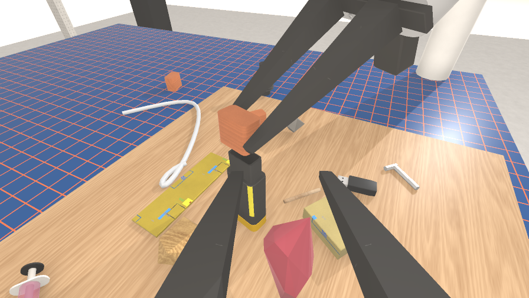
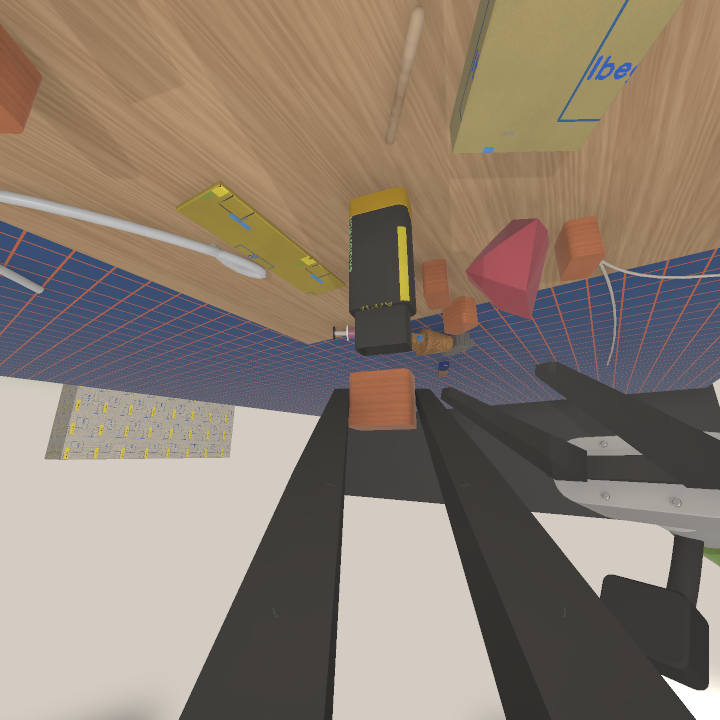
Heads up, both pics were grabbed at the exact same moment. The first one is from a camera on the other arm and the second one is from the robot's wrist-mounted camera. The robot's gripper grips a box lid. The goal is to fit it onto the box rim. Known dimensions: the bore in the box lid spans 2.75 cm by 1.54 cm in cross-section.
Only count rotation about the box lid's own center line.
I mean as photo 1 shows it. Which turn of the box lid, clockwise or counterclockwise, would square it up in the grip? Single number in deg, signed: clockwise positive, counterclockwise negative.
19.0

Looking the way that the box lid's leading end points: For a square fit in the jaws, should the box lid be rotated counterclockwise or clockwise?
Clockwise

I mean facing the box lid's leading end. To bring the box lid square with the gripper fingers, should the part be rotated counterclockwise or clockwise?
Counterclockwise
